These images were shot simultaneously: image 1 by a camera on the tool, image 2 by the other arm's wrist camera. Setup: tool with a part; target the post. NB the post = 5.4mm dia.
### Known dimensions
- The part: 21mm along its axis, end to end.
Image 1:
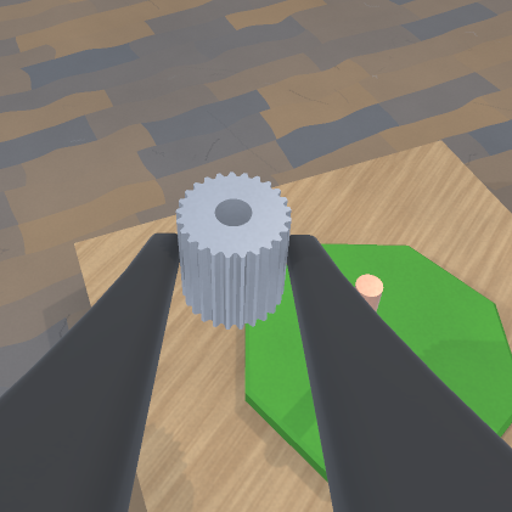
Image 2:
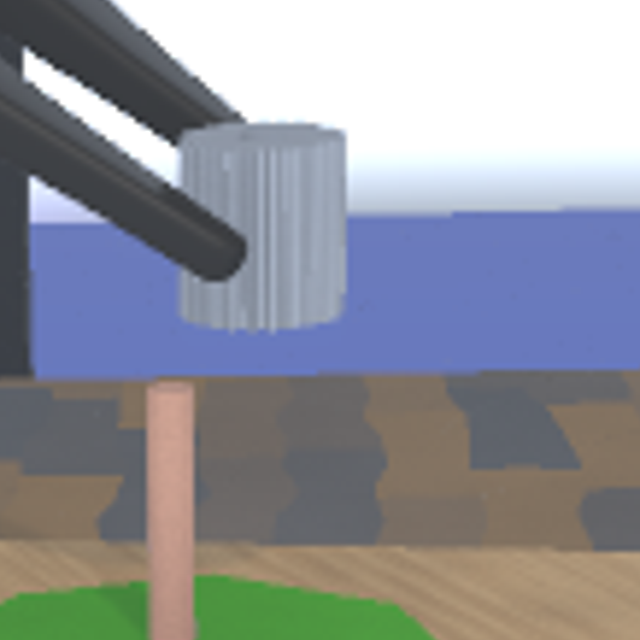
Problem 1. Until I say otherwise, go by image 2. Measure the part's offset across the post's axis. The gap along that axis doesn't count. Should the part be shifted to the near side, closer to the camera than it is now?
Yes

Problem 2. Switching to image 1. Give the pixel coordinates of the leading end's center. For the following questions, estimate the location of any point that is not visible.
[232, 285]

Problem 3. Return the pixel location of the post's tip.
[369, 285]

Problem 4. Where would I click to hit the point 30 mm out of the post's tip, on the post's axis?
[398, 178]

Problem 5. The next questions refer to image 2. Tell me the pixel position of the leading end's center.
[261, 311]

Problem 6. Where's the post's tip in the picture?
[169, 388]

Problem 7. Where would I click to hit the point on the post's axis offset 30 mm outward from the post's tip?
[166, 125]

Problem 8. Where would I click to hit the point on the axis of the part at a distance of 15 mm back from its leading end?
[261, 188]

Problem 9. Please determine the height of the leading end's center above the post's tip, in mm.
2.5

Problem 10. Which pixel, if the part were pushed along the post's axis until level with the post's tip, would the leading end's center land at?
[261, 331]

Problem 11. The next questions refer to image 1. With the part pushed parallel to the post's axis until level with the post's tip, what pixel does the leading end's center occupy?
[232, 292]

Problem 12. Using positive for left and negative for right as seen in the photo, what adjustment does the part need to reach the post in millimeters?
-26.5 mm

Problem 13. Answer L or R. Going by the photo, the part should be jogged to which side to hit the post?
R
